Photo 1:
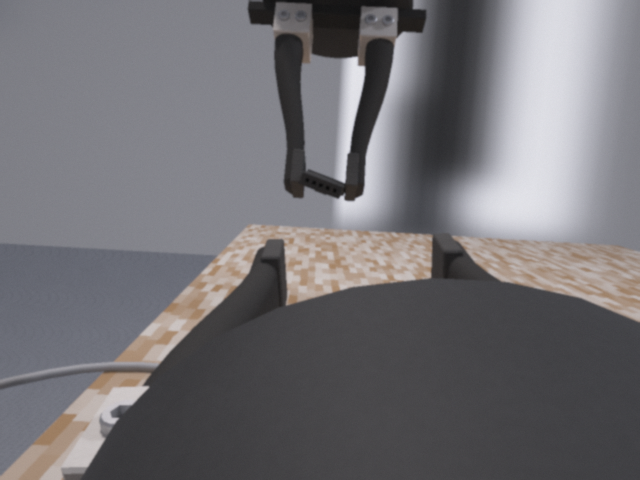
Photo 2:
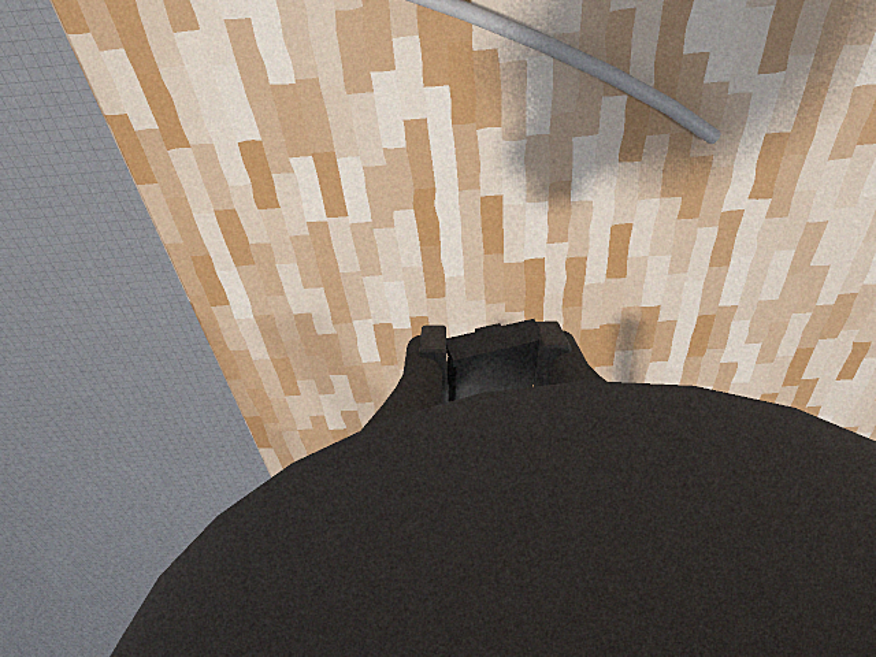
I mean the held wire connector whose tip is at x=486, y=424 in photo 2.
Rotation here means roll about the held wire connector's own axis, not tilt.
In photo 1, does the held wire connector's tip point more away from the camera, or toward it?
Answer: Toward
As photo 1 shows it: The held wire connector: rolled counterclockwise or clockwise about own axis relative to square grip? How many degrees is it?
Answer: Clockwise, 17°
